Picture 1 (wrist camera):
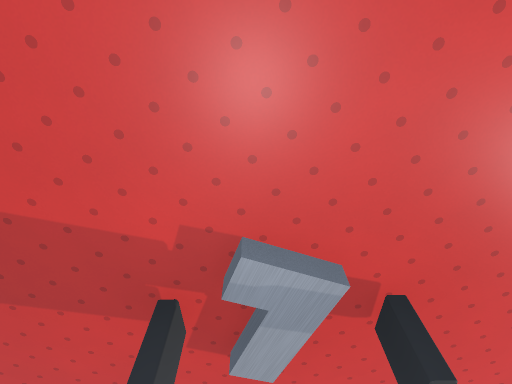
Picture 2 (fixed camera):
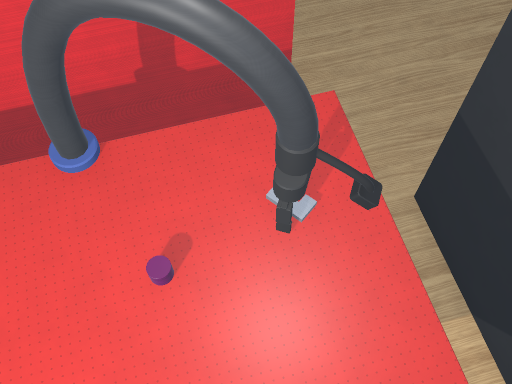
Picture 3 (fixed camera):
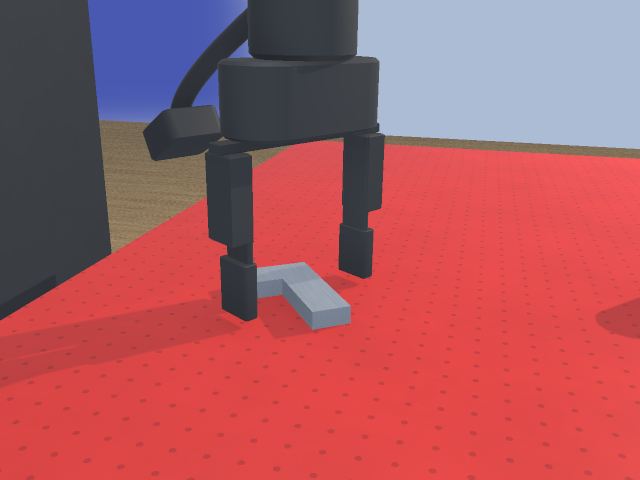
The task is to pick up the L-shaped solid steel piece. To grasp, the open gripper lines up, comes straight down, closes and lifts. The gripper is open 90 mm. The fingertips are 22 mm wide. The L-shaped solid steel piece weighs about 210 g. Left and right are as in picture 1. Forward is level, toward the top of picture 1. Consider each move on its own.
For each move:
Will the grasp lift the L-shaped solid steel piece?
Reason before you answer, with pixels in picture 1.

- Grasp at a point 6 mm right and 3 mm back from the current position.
Open fingertips: (196, 320) and (390, 316)
Their height above the table: 5 mm
Way in: clear.
The fingers overlap it by 7 mm from their tips.
Width at the pads: 32 mm
Once gripped, the pads press on it head-on.
Weight: about 210 g
Center of mass: (275, 315), 5 mm horizontally from the middle of where it's gripped
The pads can hold that.
Answer: Yes.

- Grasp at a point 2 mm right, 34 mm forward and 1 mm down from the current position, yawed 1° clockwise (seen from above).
Open fingertips: (175, 257) and (402, 257)
Their height above the table: 4 mm
Way in: clear.
The fingers overlap it by 8 mm from their tips.
Width at the pads: 48 mm
Once gripped, the pads press on it about 10° from head-on.
Weight: about 210 g
Center of mass: (275, 315), 30 mm horizontally from the middle of where it's gripped
The pads can hold that.
Answer: Yes.

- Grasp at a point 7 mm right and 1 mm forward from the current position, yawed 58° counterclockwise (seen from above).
Open fingertips: (245, 359) and (363, 248)
Their height above the table: 5 mm
Way in: a finger hits the L-shaped solid steel piece at (228, 374).
Answer: No.

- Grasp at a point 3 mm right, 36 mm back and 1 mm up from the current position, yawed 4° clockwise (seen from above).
Open fingertips: (197, 357) and (368, 361)
Their height above the table: 6 mm
Way in: clear.
The fingers overlap it by 6 mm from their tips.
Width at the pads: 26 mm
Once gripped, the pads press on it head-on.
Weight: about 210 g
Center of mass: (275, 315), 37 mm horizontally from the middle of where it's gripped
The pads can hold that.
Answer: Yes.

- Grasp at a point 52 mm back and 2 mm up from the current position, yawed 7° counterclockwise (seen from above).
Open fingertips: (197, 383) and (359, 370)
Their height above the table: 6 mm
Way in: clear.
The fingers overlap it by 5 mm from their tips.
They only catch its edge, so the first finger pushes it aside.
Answer: No.

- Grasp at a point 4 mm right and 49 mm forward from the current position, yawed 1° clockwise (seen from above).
Open fingertips: (175, 228) and (421, 228)
Their height above the table: 4 mm
Way in: clear.
The fingers overlap it by 7 mm from their tips.
They meet a corner or a slope.
That's too steep for friction to hold.
Answer: No.

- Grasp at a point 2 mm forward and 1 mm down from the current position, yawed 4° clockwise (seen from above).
Open fingertips: (182, 307) and (378, 312)
Their height above the table: 4 mm
Way in: clear.
The fingers overlap it by 7 mm from their tips.
Width at the pads: 31 mm
Once gripped, the pads press on it about 15° from head-on.
Weight: about 210 g
Center of mass: (275, 315), 5 mm horizontally from the middle of where it's gripped
The pads can hold that.
Answer: Yes.

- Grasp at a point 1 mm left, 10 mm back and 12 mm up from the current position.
Open fingertips: (178, 355) and (383, 351)
Their height above the table: 16 mm
Way in: clear.
Between the pads: nothing. They close 5 mm short of it.
Answer: No.
